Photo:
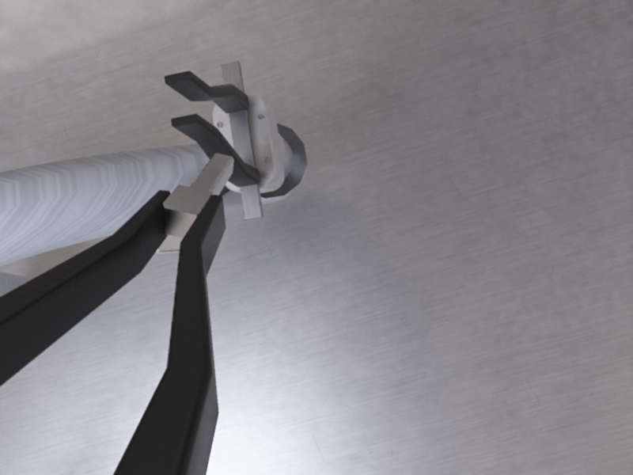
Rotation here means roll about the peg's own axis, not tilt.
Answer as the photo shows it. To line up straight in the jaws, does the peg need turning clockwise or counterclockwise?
counterclockwise
